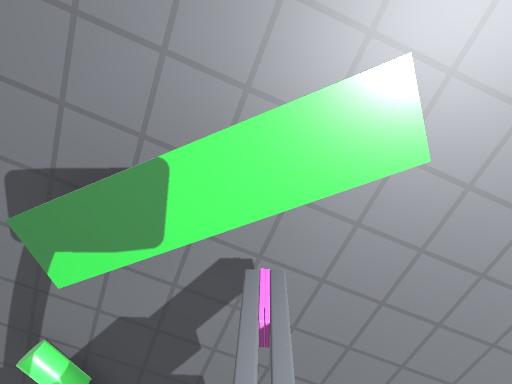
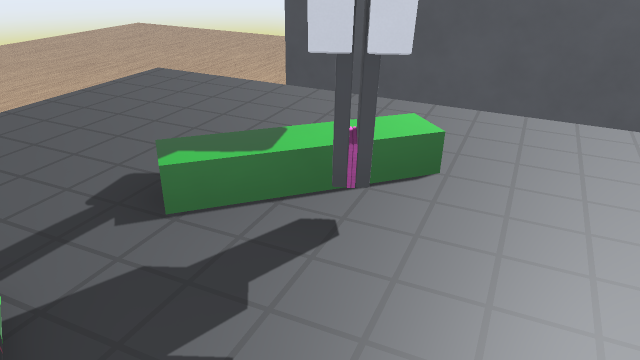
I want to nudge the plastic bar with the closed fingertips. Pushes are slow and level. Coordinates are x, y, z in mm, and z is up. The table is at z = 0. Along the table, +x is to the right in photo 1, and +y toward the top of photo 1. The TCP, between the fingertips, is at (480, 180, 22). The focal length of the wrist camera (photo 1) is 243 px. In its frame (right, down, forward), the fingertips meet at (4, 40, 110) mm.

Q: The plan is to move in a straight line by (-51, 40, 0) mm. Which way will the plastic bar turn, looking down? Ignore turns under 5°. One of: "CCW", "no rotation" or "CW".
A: CW

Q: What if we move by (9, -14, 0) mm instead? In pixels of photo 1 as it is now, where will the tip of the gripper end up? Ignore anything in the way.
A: (282, 306)
